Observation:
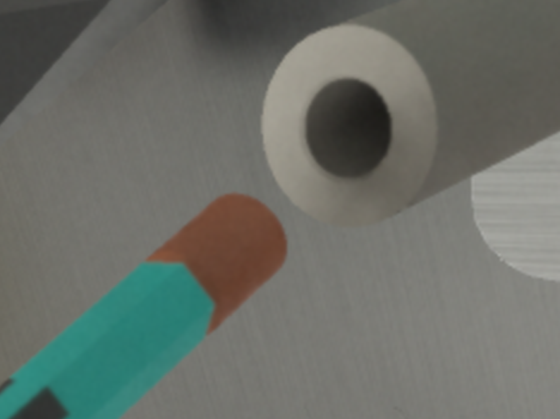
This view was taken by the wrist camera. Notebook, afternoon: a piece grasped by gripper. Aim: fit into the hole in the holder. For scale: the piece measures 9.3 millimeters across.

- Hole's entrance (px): [344, 130]
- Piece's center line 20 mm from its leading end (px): [124, 344]
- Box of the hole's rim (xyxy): [302, 79, 389, 179]
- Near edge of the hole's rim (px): [385, 110]
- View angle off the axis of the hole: 36.1°
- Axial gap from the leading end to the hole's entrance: 19 mm
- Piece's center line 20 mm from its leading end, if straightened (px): [109, 297]
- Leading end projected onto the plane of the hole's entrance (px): [367, 176]
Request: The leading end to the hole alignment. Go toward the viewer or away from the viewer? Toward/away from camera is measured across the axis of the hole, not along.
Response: Away
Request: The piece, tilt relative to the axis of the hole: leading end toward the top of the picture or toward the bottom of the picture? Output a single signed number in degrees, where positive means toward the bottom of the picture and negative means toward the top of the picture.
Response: -13.1
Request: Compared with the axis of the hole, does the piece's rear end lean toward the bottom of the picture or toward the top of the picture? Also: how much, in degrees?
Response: Down, 13.1°
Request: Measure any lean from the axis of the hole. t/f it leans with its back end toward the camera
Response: false
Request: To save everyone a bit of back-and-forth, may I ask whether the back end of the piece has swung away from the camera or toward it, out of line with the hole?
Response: Away
